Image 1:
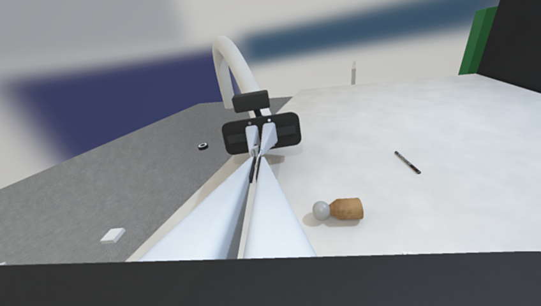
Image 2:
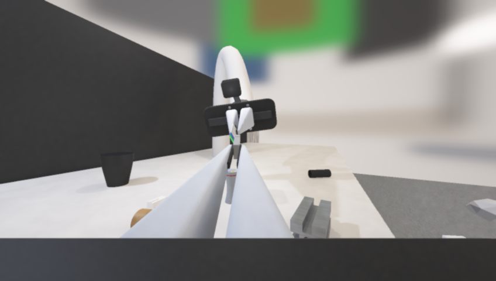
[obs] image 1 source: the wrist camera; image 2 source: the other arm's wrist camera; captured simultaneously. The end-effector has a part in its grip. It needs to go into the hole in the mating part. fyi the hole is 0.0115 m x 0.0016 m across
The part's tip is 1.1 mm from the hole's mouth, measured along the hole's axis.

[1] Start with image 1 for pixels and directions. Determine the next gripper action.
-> Twist the part 27° counterclockwise, as seen from its rear end. Move the part 6 mm left and 1 mm down in the image. Then slide it straight in.

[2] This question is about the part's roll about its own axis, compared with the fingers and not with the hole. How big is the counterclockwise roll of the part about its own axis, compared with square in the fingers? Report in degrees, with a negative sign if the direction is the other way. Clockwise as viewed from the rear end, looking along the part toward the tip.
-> -19
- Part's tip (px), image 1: [260, 154]
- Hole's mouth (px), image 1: [254, 155]
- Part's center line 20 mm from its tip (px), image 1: [258, 157]
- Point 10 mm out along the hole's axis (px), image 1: [253, 157]
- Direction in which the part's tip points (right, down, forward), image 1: [0.01, -0.11, 0.99]
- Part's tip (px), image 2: [232, 140]
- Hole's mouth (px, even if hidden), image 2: [237, 141]
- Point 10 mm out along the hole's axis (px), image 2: [238, 137]
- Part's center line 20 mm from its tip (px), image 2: [233, 133]
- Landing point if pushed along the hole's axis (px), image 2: [232, 140]
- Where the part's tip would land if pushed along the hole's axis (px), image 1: [260, 154]
